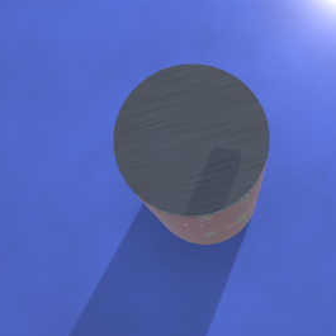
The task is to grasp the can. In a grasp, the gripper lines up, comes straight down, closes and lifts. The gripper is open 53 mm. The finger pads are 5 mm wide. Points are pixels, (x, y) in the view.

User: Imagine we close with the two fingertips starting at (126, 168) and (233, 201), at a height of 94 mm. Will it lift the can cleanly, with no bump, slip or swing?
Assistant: No.
